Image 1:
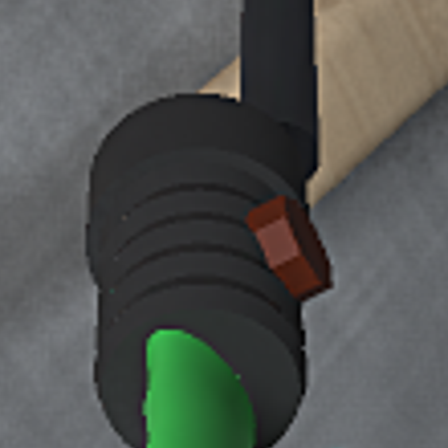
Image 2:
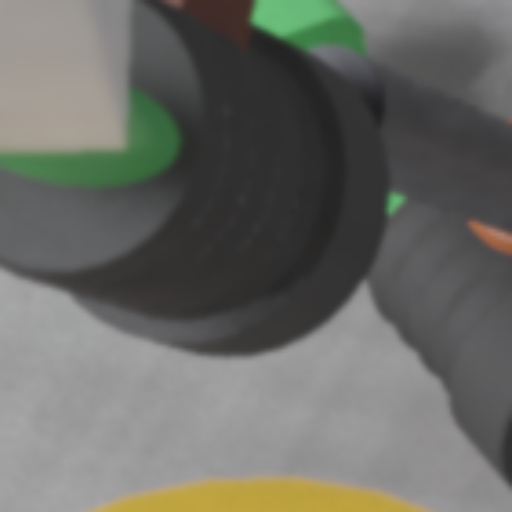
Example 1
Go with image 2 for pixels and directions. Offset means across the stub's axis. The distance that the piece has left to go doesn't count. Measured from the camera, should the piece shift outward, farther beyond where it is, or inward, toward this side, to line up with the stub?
Inward

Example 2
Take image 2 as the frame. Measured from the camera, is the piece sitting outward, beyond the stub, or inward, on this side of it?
Outward

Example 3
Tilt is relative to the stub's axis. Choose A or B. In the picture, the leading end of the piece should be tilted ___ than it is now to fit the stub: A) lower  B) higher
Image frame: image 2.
B

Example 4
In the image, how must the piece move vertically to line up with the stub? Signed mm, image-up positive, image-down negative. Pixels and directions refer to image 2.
+6.0 mm

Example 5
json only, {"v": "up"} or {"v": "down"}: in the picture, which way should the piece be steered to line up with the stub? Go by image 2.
{"v": "up"}
